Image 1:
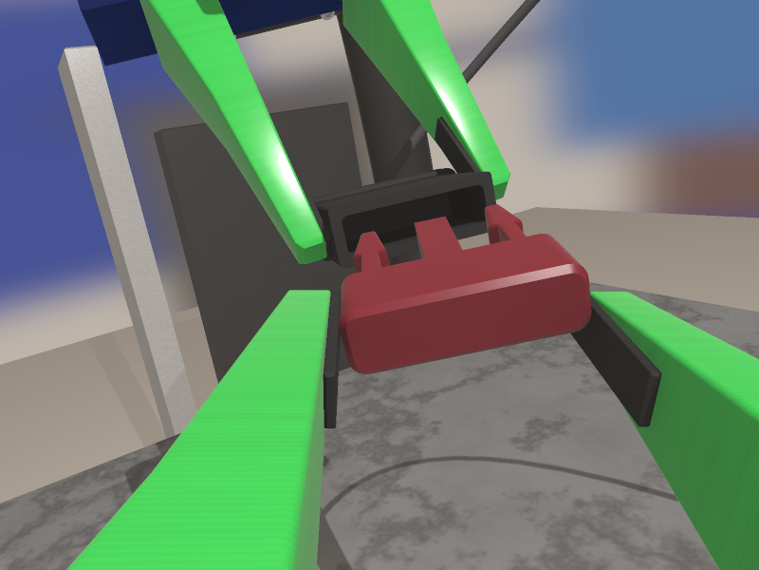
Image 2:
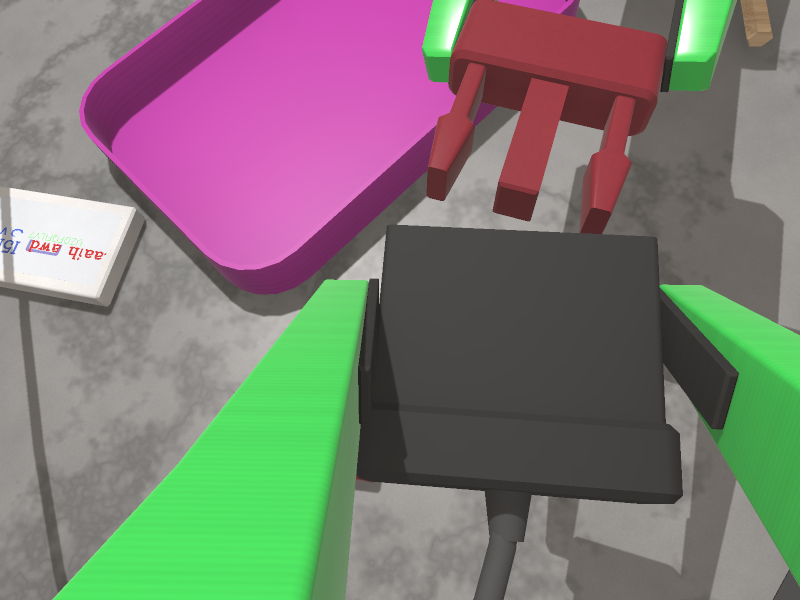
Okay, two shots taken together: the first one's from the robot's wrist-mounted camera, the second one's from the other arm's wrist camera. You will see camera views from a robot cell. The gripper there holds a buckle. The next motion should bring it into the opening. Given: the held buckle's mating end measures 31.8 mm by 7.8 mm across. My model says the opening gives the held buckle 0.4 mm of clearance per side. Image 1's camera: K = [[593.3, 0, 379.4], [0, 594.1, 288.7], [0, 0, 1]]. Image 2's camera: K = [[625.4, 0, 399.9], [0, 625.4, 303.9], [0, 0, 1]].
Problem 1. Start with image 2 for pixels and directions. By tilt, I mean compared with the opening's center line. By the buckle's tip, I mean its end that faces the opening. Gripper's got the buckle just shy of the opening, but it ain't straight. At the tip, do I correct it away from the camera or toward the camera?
Away
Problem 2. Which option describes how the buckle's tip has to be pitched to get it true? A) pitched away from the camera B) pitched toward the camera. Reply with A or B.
A
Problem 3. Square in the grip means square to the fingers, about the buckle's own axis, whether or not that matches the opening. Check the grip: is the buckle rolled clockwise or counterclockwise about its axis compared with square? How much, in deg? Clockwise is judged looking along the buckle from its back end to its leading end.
counterclockwise, 13.3 deg
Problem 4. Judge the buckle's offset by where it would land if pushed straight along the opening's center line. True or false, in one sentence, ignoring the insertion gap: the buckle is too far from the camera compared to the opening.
True, it is too far from the camera.
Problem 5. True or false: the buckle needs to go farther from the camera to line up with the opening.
False
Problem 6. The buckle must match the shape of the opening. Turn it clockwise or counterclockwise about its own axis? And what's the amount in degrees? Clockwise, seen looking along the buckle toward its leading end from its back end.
clockwise, 1.3 deg
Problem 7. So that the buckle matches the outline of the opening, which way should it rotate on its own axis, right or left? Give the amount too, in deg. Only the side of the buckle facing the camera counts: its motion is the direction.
left, 1.3 deg
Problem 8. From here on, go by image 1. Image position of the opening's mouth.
(417, 219)
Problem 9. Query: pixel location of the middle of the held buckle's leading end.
(432, 237)
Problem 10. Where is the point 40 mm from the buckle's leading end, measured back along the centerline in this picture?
(467, 324)
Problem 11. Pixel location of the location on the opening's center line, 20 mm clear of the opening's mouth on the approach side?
(447, 224)
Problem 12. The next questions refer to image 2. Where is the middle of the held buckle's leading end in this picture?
(514, 204)
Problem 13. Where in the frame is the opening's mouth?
(514, 249)
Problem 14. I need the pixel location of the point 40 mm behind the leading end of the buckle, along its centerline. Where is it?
(564, 38)
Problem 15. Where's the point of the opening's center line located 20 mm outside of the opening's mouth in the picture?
(518, 131)
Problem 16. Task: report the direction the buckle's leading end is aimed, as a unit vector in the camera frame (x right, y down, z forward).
[-0.31, 0.84, -0.44]
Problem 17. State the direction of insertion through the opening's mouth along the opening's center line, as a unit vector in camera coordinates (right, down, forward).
[-0.08, 0.95, -0.30]
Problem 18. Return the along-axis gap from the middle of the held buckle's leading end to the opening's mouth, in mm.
9.0 mm
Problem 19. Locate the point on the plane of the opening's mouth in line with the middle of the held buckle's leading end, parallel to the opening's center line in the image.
(512, 257)
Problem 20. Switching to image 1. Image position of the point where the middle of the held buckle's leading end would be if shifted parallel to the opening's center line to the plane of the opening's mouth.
(420, 233)
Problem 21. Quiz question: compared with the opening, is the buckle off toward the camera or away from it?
Away from it
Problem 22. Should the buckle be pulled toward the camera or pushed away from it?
pulled
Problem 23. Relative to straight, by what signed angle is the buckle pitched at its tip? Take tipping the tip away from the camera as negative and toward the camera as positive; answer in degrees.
-7.4°
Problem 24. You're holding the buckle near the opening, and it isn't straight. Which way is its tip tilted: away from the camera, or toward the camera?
away
